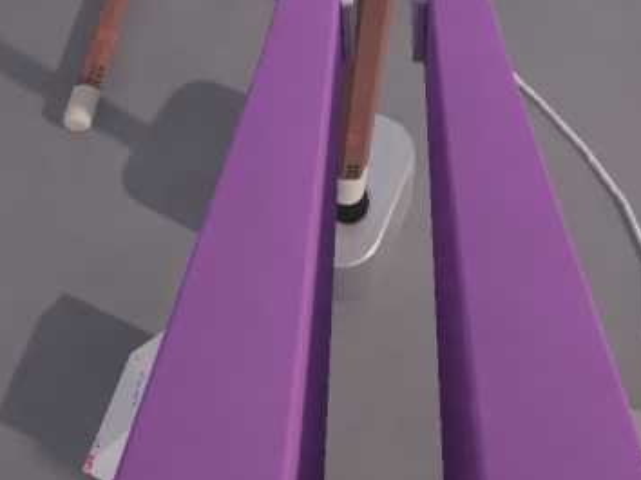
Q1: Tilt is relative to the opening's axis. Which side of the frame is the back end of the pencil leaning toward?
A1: Right
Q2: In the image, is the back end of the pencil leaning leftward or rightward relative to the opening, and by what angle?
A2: Rightward, 5.7°
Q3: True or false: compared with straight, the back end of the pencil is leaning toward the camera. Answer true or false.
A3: false
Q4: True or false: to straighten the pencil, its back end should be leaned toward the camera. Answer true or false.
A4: true
